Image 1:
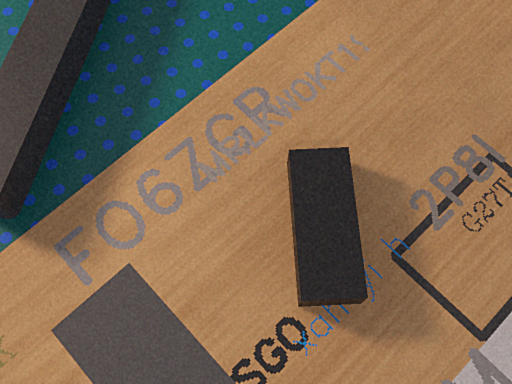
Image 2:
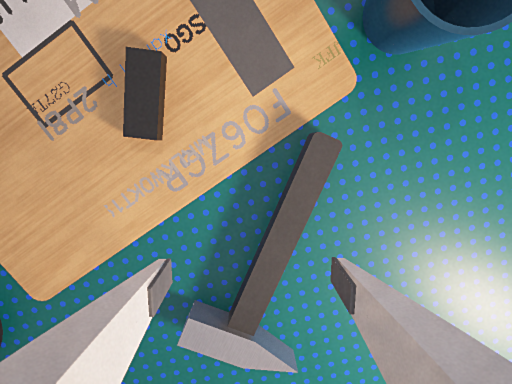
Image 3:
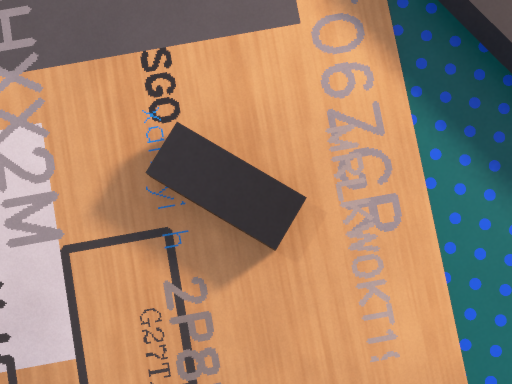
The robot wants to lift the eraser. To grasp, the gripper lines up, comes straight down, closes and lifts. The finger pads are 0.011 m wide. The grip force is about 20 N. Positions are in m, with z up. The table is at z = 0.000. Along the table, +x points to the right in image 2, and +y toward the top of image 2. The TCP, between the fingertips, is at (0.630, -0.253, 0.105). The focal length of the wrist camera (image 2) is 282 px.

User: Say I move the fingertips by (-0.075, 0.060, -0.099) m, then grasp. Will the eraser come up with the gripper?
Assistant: Yes
